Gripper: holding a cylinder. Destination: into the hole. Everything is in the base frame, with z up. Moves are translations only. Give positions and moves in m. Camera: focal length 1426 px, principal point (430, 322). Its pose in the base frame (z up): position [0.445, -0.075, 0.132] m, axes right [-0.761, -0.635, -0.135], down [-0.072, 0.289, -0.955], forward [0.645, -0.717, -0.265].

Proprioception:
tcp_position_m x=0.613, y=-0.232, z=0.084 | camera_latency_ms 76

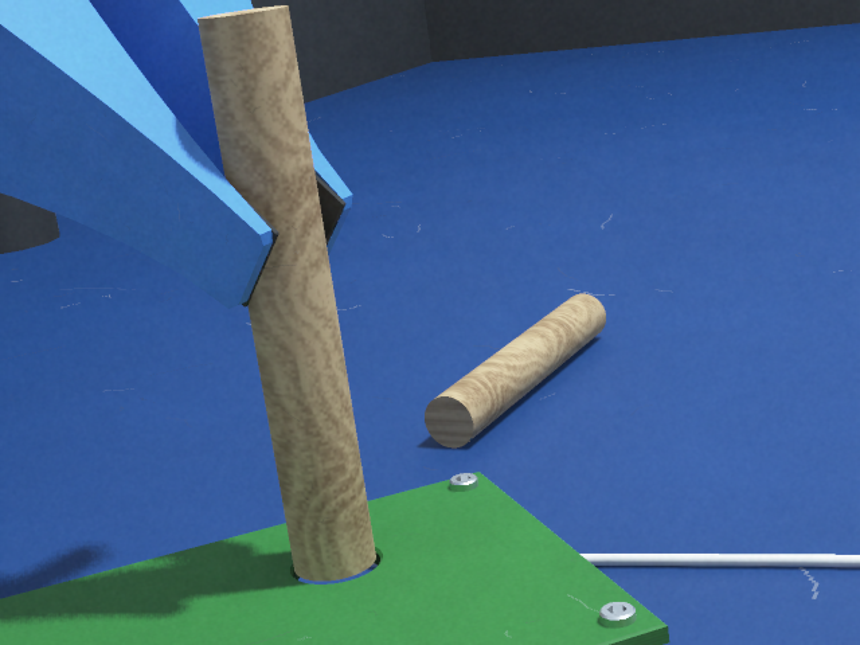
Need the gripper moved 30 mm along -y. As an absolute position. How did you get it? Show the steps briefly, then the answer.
Now at x=0.613, y=-0.232, z=0.084
Move by x=0.000, y=-0.030, z=0.000
x: 0.613 + 0.000 = 0.613
y: -0.232 - 0.030 = -0.262
z: 0.084 + 0.000 = 0.084
So: x=0.613, y=-0.262, z=0.084
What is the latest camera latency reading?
76 ms
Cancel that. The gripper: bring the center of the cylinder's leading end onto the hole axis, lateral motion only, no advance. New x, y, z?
x=0.613, y=-0.232, z=0.084
